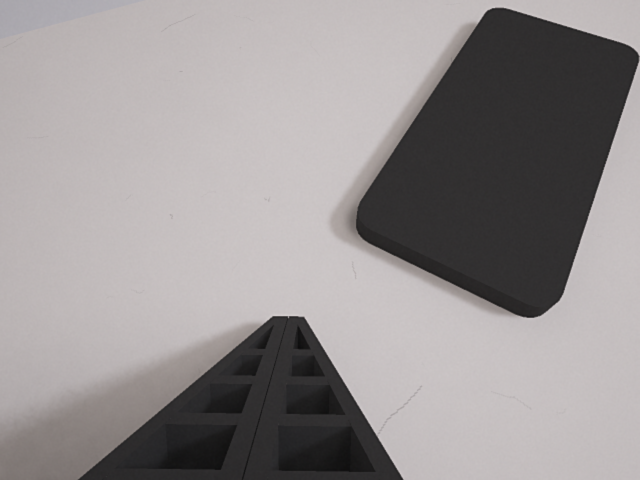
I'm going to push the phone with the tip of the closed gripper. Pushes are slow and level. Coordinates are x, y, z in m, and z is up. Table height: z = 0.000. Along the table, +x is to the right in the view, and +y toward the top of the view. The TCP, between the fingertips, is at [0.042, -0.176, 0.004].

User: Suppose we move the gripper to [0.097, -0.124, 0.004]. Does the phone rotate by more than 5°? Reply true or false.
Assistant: false

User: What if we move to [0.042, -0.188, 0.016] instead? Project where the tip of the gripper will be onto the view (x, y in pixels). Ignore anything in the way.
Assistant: [283, 362]

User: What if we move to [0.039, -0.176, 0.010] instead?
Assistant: [277, 326]
